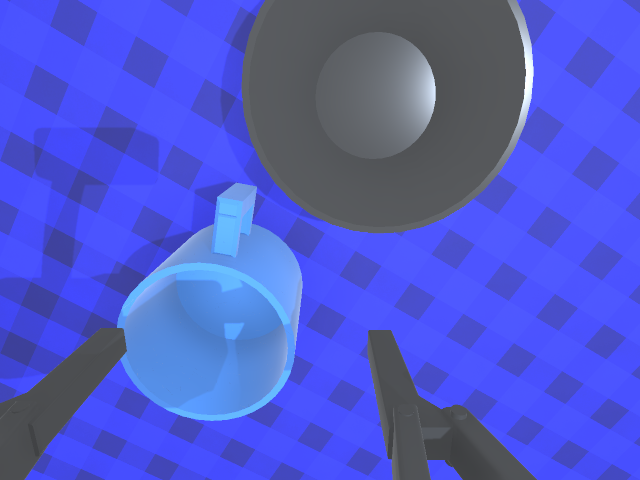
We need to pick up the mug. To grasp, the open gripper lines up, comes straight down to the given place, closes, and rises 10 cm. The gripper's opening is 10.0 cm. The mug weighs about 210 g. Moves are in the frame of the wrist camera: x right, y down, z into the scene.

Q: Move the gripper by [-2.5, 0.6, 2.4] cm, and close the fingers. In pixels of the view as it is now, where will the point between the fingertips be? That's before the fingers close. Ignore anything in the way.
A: [201, 340]

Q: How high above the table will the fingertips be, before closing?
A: 8.1 cm

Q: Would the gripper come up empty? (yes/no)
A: yes

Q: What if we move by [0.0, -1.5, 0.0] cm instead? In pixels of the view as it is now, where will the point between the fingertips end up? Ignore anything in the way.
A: [246, 304]

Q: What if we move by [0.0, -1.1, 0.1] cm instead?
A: [246, 313]

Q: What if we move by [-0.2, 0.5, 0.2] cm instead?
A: [243, 351]

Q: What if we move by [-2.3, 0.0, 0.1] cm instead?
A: [191, 340]

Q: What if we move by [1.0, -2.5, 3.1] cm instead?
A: [278, 273]

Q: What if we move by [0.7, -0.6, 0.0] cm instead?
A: [262, 327]

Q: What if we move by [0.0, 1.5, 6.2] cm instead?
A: [266, 341]

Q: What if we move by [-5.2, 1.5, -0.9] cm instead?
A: [108, 386]
